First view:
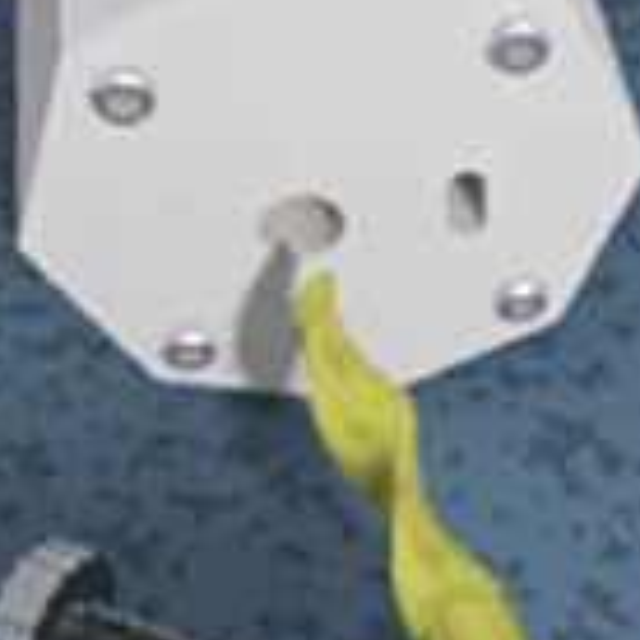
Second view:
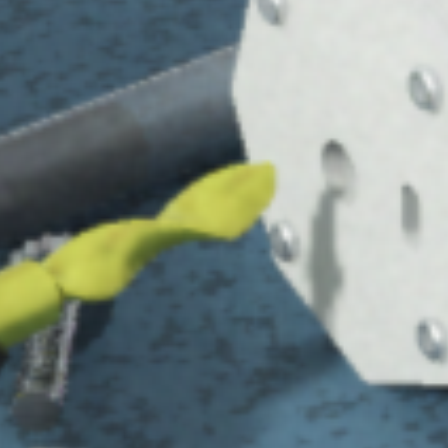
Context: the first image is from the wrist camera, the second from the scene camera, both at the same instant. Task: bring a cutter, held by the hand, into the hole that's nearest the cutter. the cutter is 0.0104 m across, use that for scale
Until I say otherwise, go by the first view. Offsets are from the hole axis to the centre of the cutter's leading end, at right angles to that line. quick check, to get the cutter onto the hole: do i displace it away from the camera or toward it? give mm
away from the camera, 1.5 mm

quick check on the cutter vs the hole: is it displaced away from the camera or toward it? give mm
toward the camera, 1.5 mm

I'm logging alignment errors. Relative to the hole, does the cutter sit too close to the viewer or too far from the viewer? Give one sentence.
It sits too close to the viewer.

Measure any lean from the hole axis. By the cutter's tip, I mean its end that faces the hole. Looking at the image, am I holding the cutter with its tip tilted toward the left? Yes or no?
Yes

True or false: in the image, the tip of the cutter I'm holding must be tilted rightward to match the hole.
True

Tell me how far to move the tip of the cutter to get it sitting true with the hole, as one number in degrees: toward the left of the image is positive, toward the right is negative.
-13°
